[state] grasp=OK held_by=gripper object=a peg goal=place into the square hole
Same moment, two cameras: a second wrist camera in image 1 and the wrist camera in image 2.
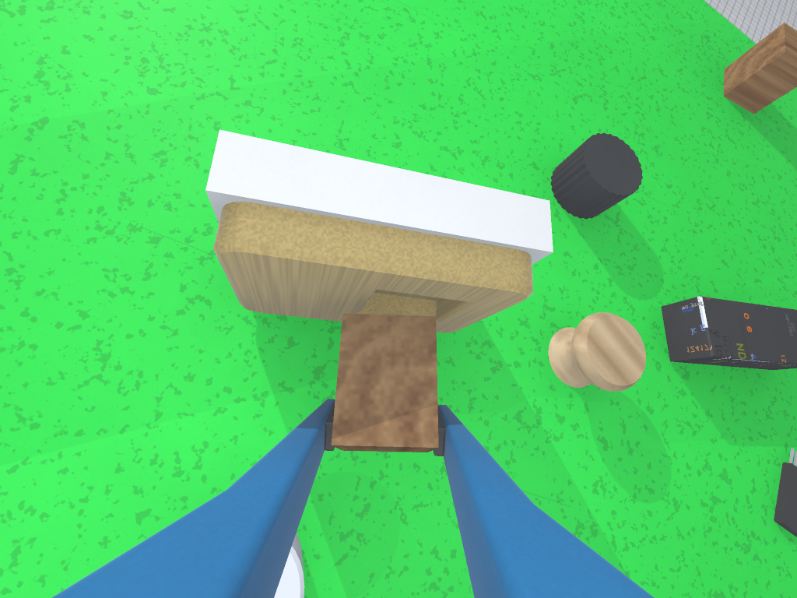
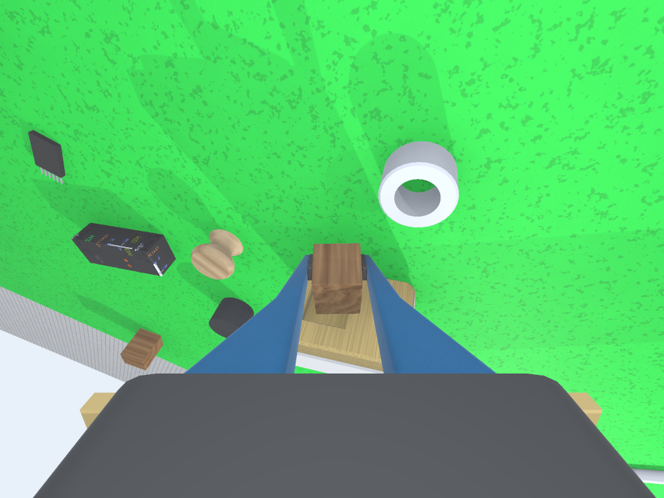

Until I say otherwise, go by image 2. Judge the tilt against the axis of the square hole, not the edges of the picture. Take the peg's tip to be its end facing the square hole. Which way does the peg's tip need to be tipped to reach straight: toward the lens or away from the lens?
Toward the lens, by 8°.
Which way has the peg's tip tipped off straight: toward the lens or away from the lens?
Away from the lens, by 8°.
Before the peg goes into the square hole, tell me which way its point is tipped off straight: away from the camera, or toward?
Away
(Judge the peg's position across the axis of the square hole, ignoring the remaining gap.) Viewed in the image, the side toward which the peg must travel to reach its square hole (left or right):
Left
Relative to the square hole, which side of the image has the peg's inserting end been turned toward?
Right
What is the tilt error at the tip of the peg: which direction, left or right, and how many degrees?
Right, 2°
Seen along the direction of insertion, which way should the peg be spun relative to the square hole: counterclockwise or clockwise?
It should be spun clockwise.
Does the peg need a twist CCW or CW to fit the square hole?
It needs a 13° twist CW.
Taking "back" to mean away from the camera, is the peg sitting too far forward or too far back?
too far back
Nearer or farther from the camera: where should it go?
nearer
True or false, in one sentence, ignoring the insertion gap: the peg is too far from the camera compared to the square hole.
True, it is too far from the camera.
